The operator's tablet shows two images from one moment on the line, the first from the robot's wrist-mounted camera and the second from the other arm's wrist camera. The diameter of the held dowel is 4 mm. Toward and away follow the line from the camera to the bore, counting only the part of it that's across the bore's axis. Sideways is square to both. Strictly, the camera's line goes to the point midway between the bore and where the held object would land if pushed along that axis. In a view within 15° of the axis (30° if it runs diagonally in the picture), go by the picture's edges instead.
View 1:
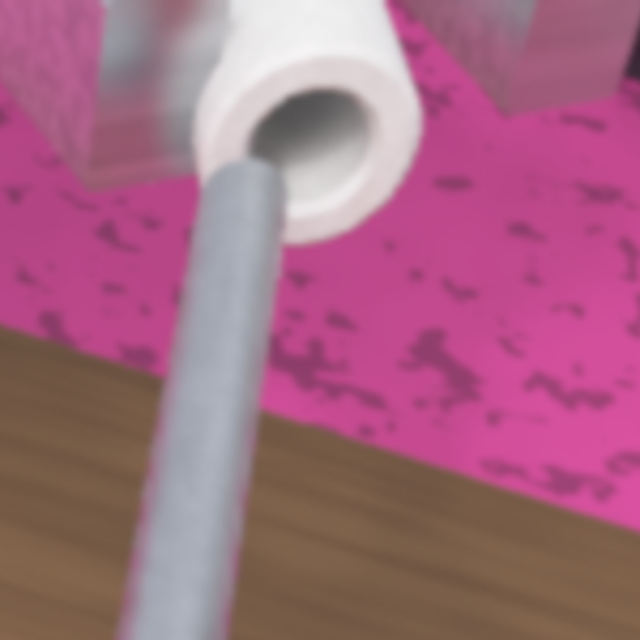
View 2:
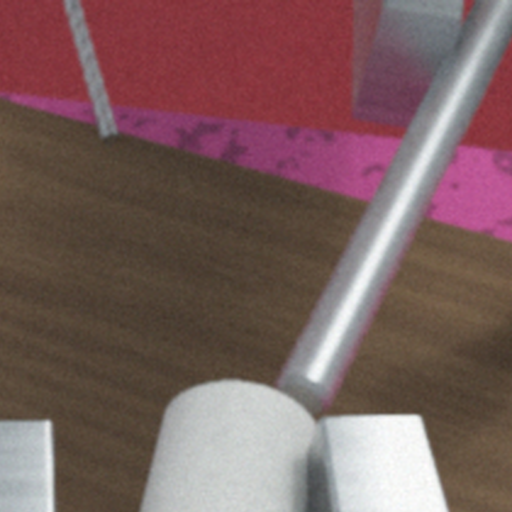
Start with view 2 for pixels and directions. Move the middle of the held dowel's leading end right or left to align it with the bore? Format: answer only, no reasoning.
left
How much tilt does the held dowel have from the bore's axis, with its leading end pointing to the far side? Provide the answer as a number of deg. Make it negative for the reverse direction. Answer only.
0
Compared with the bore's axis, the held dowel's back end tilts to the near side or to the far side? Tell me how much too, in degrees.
0 deg
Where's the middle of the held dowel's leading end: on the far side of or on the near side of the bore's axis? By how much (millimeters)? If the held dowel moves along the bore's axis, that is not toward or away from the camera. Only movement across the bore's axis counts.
0.3 mm to the far side
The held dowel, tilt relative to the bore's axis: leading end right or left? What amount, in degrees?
13 deg left
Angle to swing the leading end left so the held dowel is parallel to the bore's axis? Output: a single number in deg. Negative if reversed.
-13
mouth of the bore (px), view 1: x=310, y=152
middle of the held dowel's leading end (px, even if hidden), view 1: x=244, y=195
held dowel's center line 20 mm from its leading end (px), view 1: x=201, y=458
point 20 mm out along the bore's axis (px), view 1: x=386, y=417
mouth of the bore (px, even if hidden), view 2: x=241, y=427
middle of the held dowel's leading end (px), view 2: x=300, y=400
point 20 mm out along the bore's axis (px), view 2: x=286, y=213
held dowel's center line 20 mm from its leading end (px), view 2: x=399, y=203
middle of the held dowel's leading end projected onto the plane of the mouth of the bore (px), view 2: x=292, y=438
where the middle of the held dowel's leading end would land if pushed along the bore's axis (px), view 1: x=235, y=156
